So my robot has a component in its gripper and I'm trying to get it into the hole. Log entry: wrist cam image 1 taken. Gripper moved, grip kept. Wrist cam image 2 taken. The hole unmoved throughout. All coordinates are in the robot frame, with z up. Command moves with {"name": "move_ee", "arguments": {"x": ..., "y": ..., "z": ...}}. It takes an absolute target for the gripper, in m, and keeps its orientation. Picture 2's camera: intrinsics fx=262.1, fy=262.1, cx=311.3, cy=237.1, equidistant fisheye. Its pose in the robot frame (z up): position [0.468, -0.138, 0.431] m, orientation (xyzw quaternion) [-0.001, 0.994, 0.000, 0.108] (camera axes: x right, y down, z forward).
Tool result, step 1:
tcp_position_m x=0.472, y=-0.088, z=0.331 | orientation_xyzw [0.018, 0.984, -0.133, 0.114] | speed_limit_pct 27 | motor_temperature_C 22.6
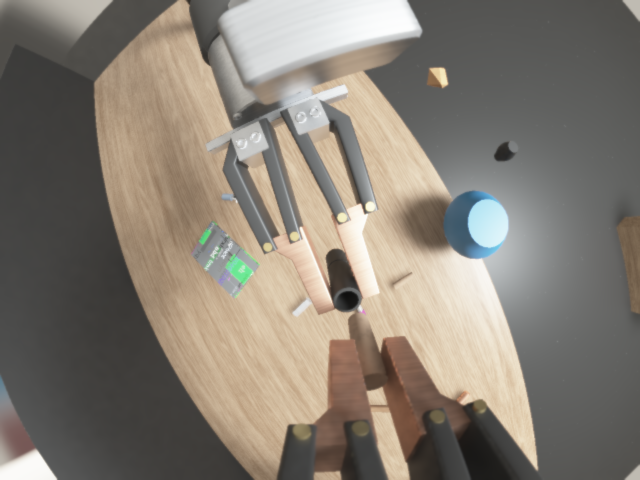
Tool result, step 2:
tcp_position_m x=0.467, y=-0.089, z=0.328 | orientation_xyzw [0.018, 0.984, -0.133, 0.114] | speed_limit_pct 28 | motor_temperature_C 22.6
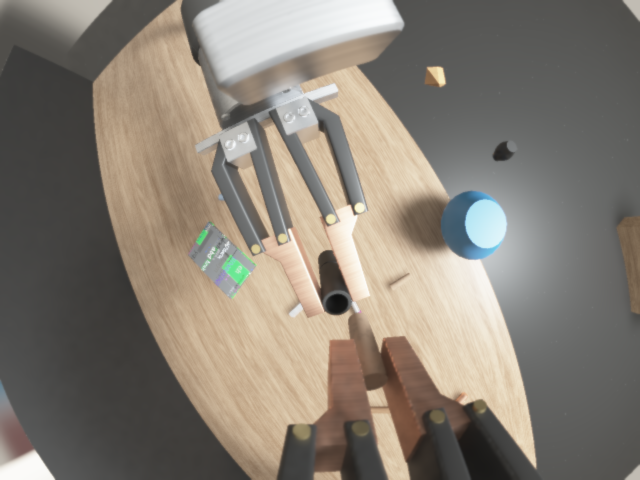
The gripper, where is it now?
x=0.467, y=-0.089, z=0.328
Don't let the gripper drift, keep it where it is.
{"name": "move_ee", "arguments": {"x": 0.467, "y": -0.089, "z": 0.328}}
